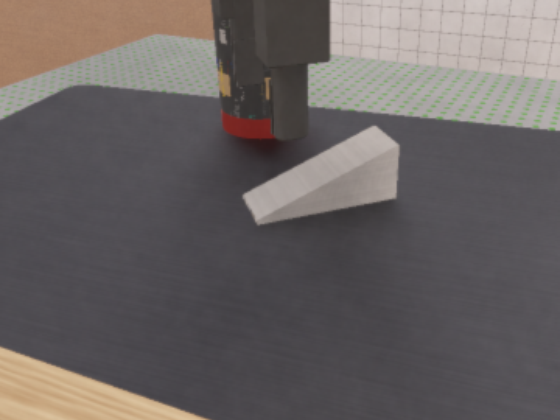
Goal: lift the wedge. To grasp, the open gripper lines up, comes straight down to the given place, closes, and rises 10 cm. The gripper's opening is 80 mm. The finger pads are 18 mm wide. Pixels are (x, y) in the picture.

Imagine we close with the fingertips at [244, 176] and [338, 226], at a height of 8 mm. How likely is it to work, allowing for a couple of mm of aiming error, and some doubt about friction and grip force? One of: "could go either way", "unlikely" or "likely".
unlikely
